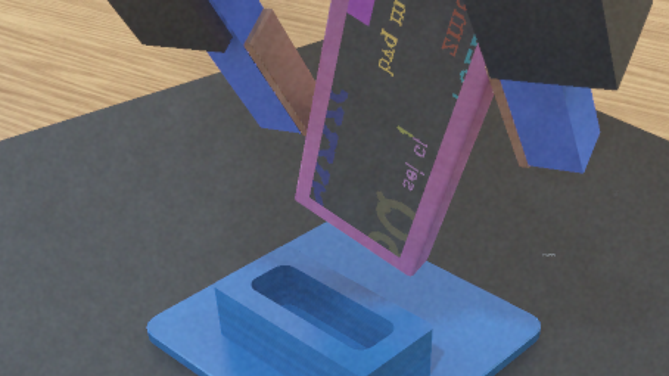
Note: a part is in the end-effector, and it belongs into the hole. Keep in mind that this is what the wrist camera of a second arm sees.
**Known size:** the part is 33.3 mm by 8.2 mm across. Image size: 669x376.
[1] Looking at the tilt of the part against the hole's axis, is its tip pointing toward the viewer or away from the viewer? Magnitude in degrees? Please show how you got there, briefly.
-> If it were straight, the part would be seen about 58° from end-on
It's seen about 41° from end-on
Its rear end leans 58 - 41 = 17° toward the viewer, so its tip points away from the viewer
=> 17 degrees away
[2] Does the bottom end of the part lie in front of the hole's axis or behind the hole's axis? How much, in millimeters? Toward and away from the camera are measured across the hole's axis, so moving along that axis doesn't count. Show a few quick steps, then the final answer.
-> Tip at (360, 231), hole at (320, 305)
Gap along the axis ≈ 11.9 mm
Pushed straight in, it lands at (360, 273)
Its miss has a component of 30.3 px away from the viewer
Scale that way ≈ 2.5 px/mm
Offset = 30.3 / 2.5 = 12.1 mm
=> 12.1 mm behind
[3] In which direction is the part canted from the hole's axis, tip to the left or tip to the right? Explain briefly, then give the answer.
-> Tip at (360, 231)
50 mm back along its center line: (410, 56)
If it were straight, that would be at (357, 9)
The difference has a component of 49.2 px to the right
At about 5.28 px/mm, that's 49.2 / 5.28 = 9.3 mm
Its rear end leans asin(9.3 / 50) = 11° that way, so its tip points to the left
=> left
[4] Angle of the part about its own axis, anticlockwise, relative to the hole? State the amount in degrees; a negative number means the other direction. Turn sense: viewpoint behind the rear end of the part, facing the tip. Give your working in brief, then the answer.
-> Across its tip, its midline runs from (306, 195) to (414, 267)
Matched to the hole, that would run from (314, 189) to (407, 274)
So it's rolled about 11° anticlockwise
=> +11
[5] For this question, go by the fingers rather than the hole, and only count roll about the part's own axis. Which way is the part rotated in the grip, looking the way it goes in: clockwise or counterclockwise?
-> clockwise
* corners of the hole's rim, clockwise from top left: (244, 284), (284, 261), (400, 327), (361, 354)
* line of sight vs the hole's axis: 53 degrees
